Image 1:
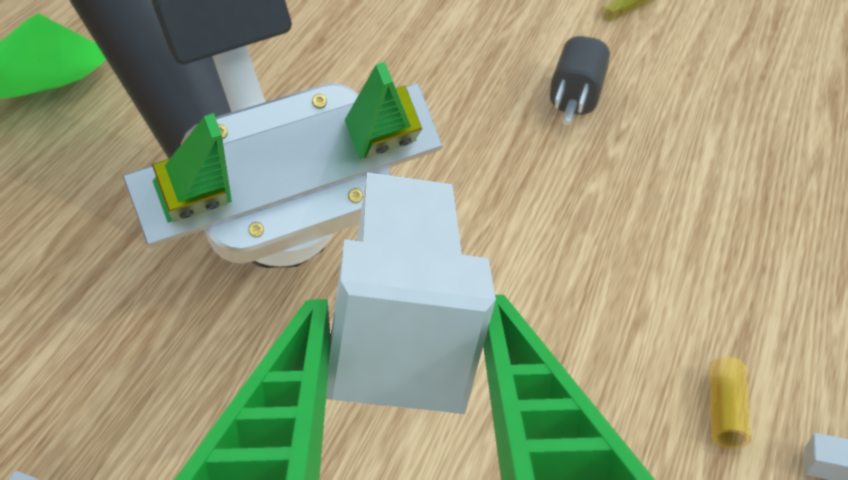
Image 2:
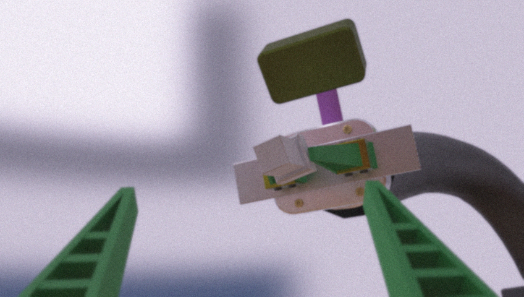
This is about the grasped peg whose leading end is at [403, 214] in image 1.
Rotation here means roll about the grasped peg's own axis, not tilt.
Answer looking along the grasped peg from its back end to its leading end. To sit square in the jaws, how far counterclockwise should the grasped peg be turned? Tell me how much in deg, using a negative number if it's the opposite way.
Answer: 10
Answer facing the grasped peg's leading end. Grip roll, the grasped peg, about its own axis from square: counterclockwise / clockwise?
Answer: Counterclockwise
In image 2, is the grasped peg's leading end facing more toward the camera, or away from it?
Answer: Toward
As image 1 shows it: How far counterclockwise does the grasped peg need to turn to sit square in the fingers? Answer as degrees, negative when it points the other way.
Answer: 10
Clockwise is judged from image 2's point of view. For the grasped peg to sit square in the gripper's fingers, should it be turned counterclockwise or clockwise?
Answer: Clockwise
